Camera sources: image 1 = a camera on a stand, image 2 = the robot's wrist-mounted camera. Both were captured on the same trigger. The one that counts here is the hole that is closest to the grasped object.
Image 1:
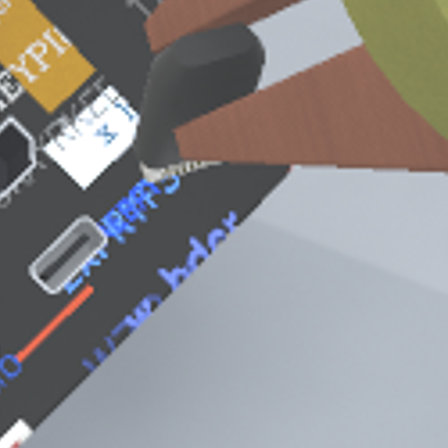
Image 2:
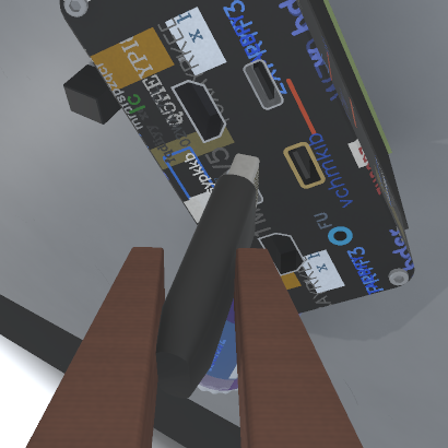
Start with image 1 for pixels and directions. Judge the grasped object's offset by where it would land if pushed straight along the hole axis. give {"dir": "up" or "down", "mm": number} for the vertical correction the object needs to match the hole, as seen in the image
{"dir": "down", "mm": 3}
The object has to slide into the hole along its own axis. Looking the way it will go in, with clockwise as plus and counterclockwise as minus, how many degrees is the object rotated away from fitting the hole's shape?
+28°
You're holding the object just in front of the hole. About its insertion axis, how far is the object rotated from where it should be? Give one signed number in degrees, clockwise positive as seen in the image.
+28°
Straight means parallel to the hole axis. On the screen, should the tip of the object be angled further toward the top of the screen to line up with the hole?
Yes
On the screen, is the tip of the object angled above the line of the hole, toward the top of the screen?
No
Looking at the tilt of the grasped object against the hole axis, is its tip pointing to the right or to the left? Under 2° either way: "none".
Right
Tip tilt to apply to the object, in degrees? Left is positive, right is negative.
+12°
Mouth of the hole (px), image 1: [68, 254]
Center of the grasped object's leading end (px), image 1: [181, 159]
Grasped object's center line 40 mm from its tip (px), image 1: [213, 44]
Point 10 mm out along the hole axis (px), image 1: [86, 239]
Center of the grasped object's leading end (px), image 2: [247, 179]
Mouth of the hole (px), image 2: [263, 85]
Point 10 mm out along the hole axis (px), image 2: [262, 103]
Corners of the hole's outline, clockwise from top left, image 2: [243, 67], [261, 60], [282, 102], [265, 109]
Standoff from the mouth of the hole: 48 mm
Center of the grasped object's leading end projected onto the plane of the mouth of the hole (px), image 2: [257, 70]
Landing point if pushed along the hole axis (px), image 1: [88, 237]
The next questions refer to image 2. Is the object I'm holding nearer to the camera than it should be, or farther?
It's nearer than it should be.
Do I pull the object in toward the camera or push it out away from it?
Push it out away from the camera, 4 mm.
